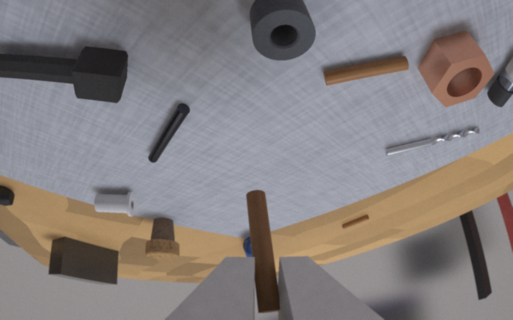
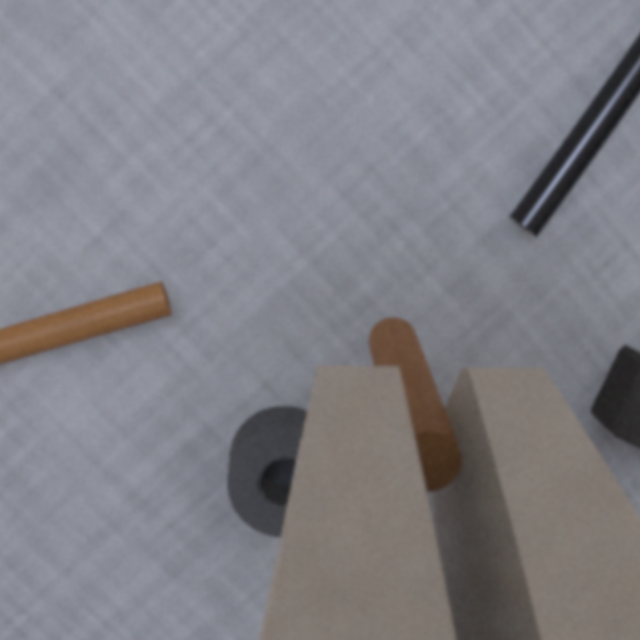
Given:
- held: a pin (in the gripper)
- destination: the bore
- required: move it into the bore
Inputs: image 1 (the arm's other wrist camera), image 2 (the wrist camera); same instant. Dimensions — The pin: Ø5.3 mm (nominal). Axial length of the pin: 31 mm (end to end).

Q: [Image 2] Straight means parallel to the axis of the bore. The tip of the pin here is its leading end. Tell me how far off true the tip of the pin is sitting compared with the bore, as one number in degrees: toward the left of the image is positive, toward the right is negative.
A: -3°

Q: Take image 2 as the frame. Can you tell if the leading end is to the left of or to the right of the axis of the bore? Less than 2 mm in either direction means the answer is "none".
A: right

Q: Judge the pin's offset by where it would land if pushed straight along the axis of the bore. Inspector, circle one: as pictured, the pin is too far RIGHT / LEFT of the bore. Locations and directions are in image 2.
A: Right

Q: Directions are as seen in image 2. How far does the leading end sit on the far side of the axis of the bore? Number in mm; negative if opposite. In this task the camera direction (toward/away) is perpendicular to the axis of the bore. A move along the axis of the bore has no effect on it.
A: -24

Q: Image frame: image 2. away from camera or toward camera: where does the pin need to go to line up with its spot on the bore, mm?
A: away from camera, 24 mm

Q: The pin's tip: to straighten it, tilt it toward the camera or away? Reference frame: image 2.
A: Away, by 5°.

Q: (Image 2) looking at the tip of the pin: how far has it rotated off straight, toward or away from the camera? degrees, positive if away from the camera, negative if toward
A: -5°
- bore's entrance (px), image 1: [284, 36]
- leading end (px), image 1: [255, 194]
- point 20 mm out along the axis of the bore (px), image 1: [297, 91]
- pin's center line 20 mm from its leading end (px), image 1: [264, 266]
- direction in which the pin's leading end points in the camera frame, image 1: [-0.10, -0.81, 0.58]
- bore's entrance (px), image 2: [285, 483]
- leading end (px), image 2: [392, 340]
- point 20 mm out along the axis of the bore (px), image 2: [289, 537]
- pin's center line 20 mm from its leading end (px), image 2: [413, 409]
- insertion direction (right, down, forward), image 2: [0.08, -0.28, 0.96]
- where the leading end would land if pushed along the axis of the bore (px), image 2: [363, 293]
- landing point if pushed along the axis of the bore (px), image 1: [248, 106]

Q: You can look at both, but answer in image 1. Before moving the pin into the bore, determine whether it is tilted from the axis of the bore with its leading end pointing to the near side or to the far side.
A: far side

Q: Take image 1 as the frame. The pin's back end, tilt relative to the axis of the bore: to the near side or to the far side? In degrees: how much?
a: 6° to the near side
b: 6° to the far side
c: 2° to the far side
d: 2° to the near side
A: a

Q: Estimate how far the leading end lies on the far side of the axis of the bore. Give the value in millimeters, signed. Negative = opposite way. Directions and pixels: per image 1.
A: 26
